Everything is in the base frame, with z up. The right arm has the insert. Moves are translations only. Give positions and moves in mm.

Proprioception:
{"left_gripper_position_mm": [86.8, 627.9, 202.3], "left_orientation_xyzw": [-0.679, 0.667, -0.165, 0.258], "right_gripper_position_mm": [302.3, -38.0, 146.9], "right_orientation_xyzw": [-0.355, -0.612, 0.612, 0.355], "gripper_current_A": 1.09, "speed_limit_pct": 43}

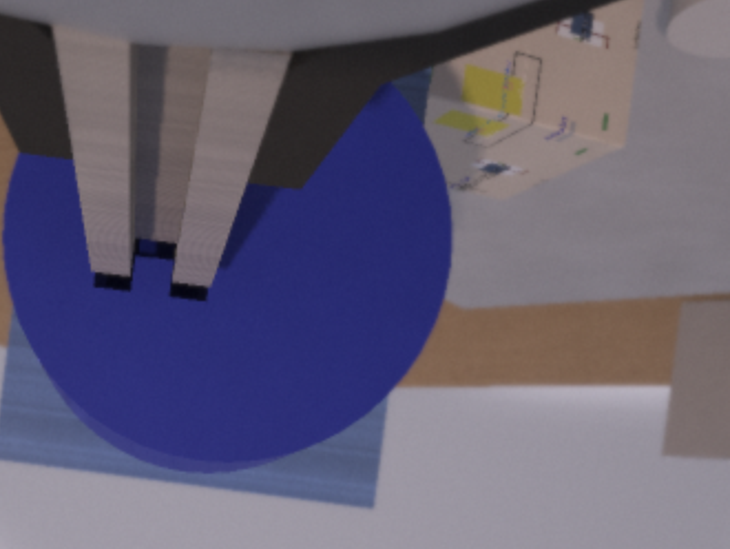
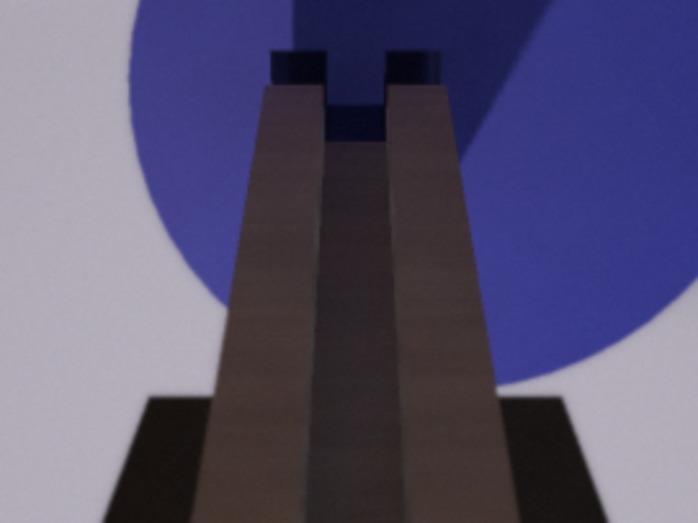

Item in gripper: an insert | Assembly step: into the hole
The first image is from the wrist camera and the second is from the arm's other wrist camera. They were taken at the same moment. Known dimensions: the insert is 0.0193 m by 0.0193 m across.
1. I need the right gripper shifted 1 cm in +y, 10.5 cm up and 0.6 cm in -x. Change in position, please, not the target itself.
[-6.0, 10.0, 105.0]
